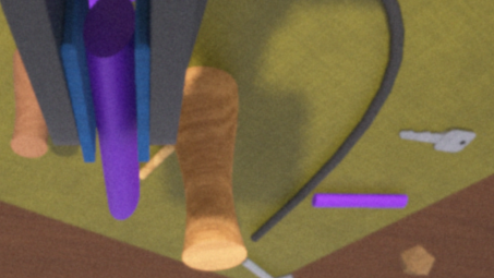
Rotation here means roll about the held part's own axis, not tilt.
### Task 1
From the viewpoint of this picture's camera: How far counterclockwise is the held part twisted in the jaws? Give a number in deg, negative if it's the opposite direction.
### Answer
-11
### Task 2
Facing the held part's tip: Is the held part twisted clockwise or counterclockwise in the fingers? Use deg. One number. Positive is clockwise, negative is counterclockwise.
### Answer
-11
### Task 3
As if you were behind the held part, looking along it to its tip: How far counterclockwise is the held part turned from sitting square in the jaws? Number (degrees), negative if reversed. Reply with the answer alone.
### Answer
-11
